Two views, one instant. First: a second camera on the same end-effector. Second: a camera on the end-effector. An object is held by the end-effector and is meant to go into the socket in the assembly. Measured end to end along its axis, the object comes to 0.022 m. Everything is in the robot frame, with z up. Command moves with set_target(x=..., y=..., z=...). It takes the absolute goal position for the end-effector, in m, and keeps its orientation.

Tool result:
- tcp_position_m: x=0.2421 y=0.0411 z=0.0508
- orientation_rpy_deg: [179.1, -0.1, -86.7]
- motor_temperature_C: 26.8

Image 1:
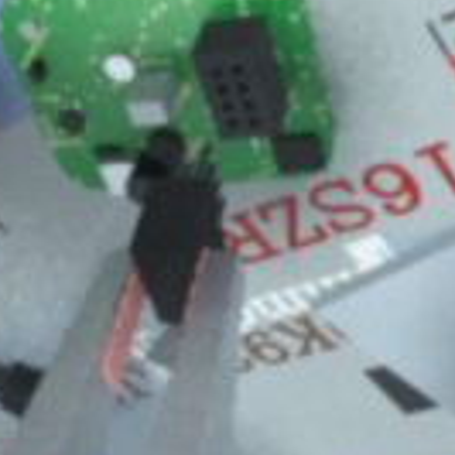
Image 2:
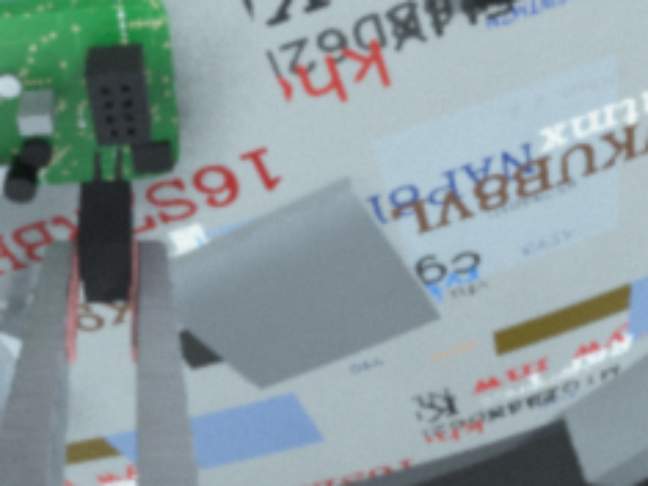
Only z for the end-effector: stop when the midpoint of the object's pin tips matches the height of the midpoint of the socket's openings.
set_target(x=0.2421, y=0.0411, z=0.0331)
